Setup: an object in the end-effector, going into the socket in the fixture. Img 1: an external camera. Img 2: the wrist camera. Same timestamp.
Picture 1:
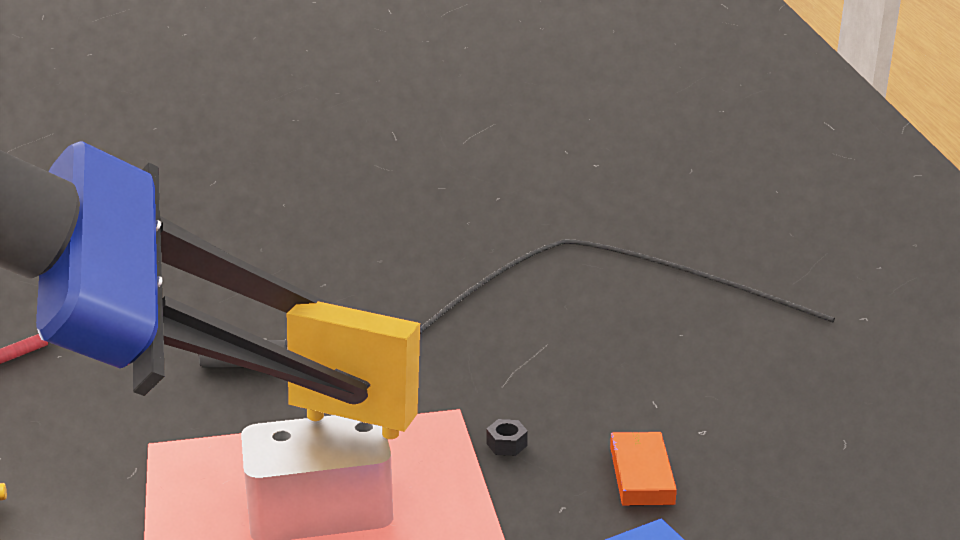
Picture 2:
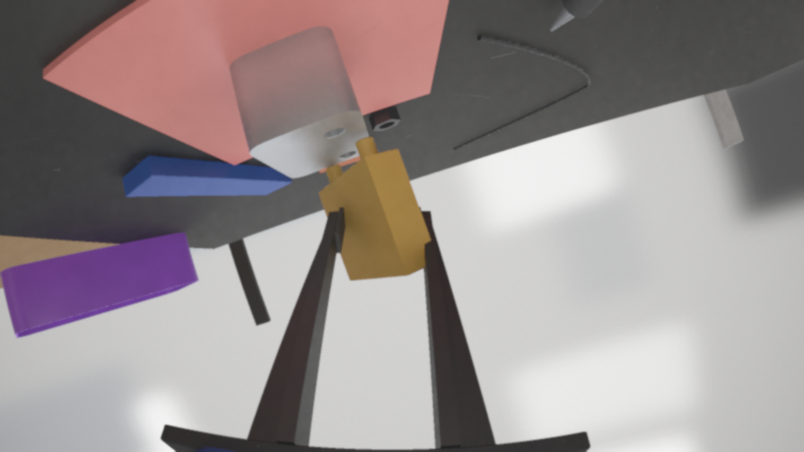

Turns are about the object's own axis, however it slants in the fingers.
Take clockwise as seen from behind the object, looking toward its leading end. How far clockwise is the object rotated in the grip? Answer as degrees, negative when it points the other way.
31.5
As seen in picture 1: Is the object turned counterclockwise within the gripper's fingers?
no
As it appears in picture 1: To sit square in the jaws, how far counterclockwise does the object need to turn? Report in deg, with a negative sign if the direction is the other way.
31.5
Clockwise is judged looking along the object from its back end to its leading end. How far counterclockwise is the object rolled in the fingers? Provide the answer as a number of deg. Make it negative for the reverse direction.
-31.5
